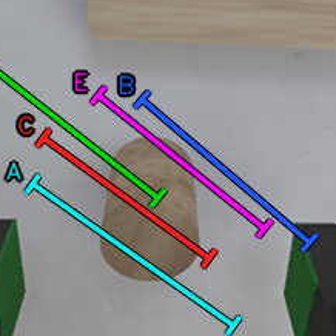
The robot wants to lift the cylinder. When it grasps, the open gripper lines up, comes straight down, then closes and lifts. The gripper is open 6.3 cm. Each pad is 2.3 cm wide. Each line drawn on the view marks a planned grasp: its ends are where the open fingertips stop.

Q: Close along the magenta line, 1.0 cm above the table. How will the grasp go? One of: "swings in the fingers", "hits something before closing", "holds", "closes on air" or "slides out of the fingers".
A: holds
